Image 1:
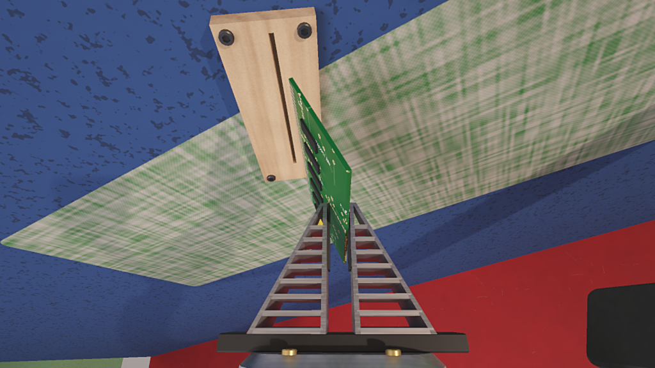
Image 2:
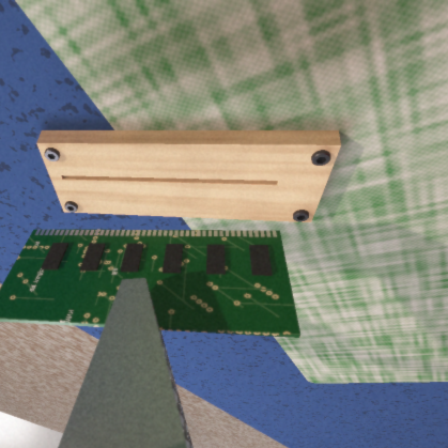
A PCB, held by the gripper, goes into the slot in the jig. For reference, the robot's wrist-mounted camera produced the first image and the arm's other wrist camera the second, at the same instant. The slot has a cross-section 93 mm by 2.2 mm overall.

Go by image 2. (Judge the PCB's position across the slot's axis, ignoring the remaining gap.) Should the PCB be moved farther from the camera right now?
Yes
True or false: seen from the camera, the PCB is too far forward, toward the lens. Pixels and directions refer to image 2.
True
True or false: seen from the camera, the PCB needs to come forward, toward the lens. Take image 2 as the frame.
False
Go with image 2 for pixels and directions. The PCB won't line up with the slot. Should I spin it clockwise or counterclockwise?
Spin it 1.8° clockwise.
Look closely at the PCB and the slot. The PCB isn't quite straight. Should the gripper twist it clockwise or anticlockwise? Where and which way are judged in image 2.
clockwise
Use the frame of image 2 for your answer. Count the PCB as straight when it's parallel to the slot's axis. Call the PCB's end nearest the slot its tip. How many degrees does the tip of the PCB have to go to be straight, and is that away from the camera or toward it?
17.7°, toward the camera
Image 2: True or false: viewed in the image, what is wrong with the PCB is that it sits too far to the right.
False
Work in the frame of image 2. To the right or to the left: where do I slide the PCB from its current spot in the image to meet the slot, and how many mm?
To the right, 2.8 mm
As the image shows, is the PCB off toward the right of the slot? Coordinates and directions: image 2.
No
